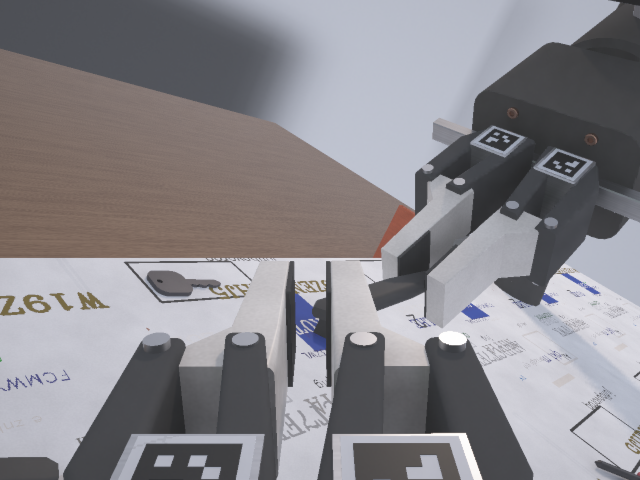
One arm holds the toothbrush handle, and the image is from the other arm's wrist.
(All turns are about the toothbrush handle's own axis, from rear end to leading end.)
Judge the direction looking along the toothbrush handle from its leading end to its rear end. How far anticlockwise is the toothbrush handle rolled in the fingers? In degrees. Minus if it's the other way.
16

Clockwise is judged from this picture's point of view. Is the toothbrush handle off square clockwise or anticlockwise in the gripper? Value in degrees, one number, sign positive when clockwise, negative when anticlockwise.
-16

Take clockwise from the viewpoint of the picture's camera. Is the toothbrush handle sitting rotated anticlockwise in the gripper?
yes

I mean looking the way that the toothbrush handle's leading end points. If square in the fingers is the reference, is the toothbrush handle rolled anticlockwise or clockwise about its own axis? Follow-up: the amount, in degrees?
16 degrees clockwise
